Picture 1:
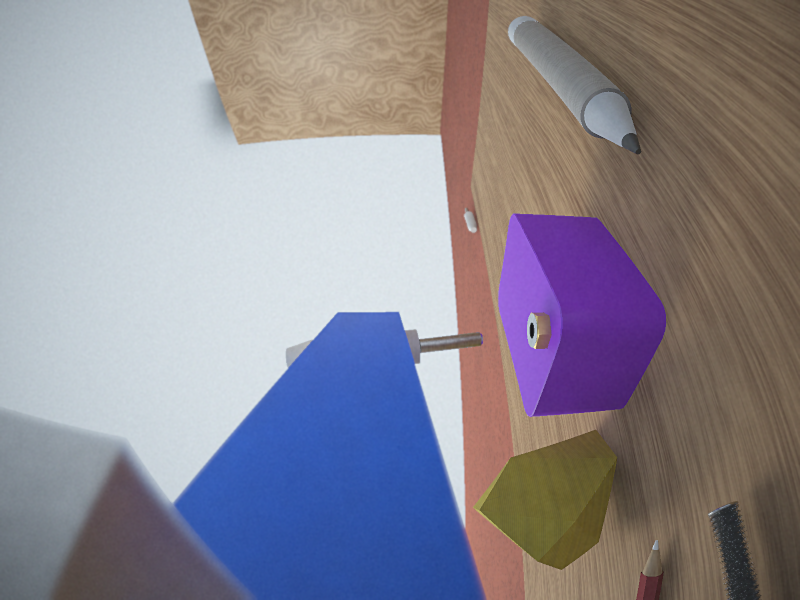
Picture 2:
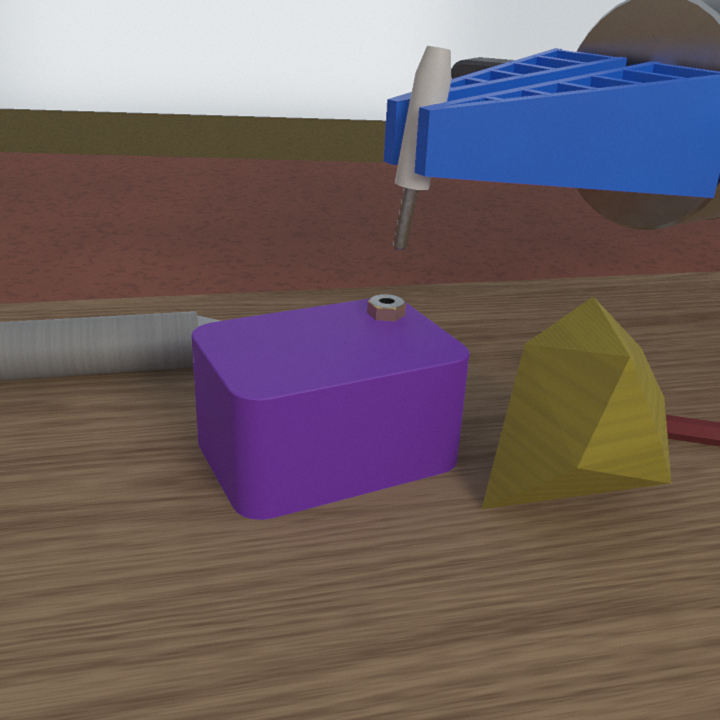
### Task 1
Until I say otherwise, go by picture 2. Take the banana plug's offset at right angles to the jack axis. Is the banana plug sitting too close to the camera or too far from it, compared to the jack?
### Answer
Too far
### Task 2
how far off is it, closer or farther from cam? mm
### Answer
farther, 1.5 mm
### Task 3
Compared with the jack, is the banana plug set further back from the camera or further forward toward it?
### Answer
Further back
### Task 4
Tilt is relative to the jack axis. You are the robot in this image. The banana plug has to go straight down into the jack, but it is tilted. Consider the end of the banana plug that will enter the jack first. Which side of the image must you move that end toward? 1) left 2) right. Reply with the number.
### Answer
2
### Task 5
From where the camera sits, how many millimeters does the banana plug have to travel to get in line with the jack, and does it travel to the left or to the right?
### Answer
2.7 mm, to the left
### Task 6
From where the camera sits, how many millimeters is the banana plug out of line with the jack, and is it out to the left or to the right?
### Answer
2.7 mm, to the right
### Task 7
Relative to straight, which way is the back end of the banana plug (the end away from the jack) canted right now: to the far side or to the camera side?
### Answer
Far side
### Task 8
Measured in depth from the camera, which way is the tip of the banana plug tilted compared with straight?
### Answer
Toward the camera
